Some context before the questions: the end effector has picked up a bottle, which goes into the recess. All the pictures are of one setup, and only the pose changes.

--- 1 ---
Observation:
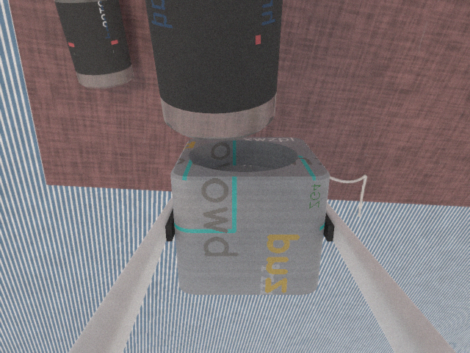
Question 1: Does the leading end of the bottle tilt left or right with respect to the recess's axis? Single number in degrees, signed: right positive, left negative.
1
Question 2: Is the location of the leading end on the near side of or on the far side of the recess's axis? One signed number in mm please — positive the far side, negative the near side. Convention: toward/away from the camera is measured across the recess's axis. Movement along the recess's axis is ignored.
0.8
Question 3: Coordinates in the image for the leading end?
[219, 115]
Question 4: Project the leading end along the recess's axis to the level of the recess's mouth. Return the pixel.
[220, 153]
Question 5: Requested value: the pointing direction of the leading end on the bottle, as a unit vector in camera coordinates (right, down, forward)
[0.01, 0.80, 0.59]

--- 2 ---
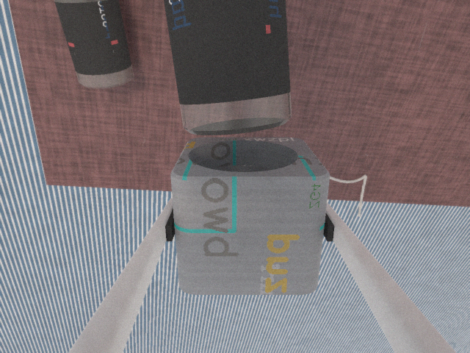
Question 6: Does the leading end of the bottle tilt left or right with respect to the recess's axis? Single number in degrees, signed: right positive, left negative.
6
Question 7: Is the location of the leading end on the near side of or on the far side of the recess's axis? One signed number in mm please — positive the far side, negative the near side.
2.6
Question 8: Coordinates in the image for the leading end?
[237, 125]
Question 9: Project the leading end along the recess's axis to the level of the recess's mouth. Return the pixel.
[237, 151]
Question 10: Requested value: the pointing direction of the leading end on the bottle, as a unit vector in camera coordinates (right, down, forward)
[0.11, 0.95, 0.30]
